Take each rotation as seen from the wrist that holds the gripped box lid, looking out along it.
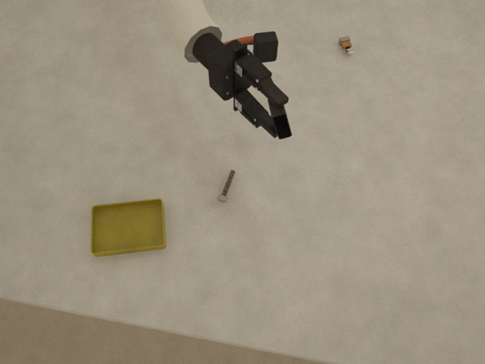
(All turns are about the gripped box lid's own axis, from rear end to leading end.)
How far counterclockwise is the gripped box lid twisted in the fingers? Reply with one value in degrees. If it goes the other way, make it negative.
-16

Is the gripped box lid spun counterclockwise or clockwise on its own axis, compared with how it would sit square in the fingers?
Clockwise
